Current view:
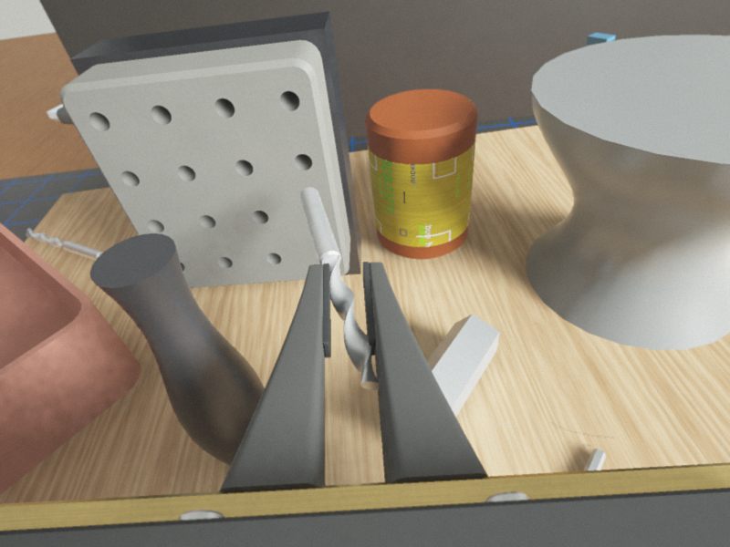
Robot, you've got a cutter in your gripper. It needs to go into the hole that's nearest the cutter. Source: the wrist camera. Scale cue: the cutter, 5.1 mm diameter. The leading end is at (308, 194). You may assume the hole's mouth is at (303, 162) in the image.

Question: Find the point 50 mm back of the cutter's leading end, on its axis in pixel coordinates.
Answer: (356, 340)

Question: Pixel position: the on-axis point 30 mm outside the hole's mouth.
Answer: (289, 222)

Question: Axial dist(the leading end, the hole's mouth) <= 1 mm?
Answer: No

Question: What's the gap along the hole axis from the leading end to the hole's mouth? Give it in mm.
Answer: 15 mm

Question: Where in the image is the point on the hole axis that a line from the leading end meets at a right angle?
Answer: (297, 189)

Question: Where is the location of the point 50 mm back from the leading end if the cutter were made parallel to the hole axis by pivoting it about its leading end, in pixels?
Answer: (282, 339)

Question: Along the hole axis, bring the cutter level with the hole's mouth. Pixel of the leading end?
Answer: (313, 166)

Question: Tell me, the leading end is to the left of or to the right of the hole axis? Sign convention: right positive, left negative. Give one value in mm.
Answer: 3

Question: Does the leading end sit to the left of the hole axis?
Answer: No

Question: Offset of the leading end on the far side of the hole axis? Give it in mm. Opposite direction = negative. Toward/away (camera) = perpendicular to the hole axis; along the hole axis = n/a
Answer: 1

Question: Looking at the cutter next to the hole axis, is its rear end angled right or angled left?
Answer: Right
